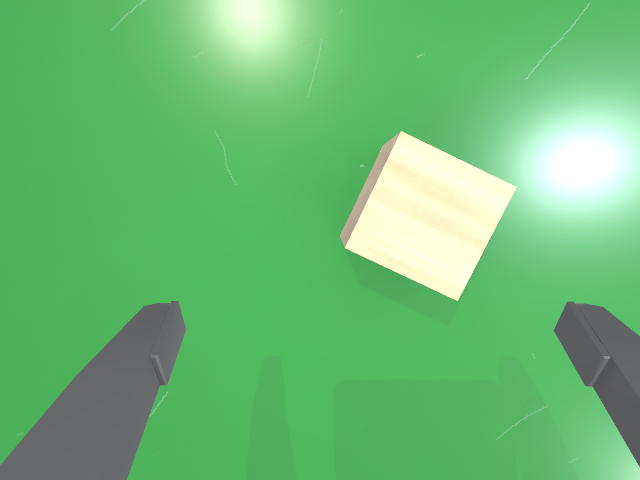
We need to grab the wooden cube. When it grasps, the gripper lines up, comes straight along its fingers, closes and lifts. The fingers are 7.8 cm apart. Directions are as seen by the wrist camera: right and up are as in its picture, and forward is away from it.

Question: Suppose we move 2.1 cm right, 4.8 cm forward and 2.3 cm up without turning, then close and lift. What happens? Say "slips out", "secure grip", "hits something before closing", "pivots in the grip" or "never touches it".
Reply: secure grip
